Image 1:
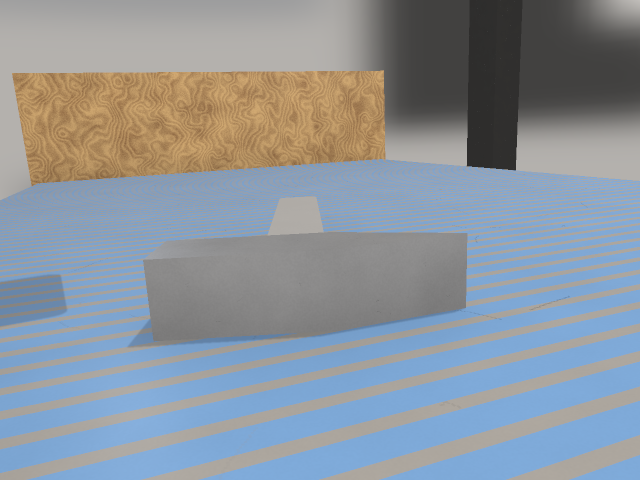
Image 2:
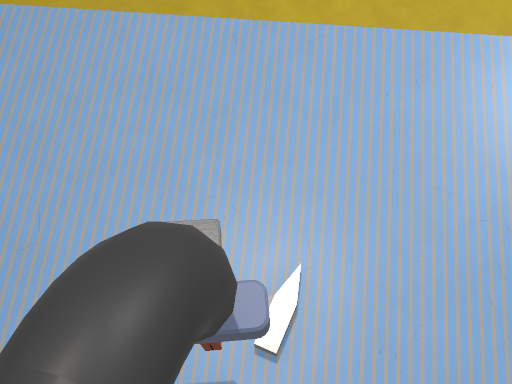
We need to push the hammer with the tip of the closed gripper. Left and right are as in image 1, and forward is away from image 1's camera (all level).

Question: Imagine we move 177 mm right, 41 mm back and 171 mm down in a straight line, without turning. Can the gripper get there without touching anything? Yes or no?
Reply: Yes
